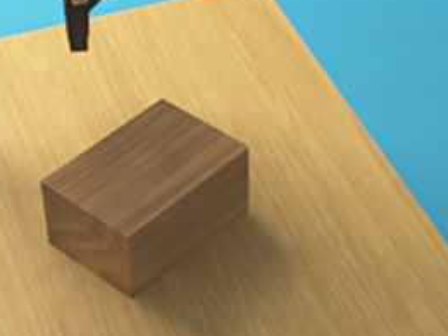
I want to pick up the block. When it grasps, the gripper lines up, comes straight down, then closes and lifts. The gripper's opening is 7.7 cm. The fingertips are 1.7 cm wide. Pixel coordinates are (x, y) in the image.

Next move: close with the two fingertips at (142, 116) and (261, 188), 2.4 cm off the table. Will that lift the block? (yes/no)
yes
